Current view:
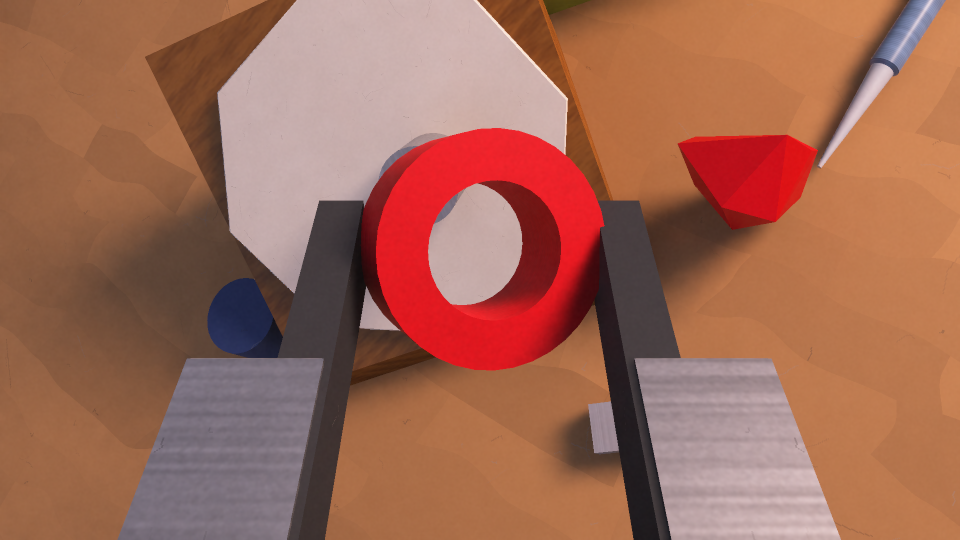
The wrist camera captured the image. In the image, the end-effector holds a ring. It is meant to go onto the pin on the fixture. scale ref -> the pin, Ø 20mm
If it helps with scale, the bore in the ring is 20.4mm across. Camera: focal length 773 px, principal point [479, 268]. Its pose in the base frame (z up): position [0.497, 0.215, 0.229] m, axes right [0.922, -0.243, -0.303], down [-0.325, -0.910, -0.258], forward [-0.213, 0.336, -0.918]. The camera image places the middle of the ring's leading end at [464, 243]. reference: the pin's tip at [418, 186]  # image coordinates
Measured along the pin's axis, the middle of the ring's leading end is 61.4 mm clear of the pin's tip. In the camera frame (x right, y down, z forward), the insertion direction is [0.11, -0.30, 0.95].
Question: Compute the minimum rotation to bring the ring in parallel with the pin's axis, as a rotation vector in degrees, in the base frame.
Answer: [2, -22, -15]
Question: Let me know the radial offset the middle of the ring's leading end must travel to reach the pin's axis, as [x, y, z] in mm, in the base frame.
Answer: [-19.4, 3.5, 2.4]
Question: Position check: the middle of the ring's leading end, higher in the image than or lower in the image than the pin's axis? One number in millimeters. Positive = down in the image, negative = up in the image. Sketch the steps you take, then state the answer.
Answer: Leading end at [464, 243], pin at [418, 186]
Gap along the axis ≈ 61.4 mm
Pushed straight on, it lands at [497, 174]
Its miss has a component of 13.7 px up in the image
Scale that way ≈ 4.08 px/mm
Offset = 13.7 / 4.08 = 3.4 mm
Answer: -3.4
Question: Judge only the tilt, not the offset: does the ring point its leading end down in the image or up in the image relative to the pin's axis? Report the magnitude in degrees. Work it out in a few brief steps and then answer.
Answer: Leading end at [464, 243]
10 mm back along its center line: [483, 248]
If it were straight, that would be at [455, 261]
The difference has a component of 12.4 px up in the image
At about 6.28 px/mm, that's 12.4 / 6.28 = 2.0 mm
Its tail end leans asin(2.0 / 10) = 12° that way, so its leading end points down in the image
Answer: 12 degrees down
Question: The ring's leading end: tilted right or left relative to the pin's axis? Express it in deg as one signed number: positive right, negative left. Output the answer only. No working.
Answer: -24
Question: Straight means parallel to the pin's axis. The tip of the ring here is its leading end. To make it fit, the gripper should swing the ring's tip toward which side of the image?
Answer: Right
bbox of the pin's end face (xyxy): [378, 146, 458, 226]
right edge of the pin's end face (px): [458, 187]
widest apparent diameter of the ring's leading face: 213 px
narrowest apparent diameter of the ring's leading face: 203 px
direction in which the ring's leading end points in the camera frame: [-0.30, -0.09, 0.95]
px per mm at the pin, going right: 4.0
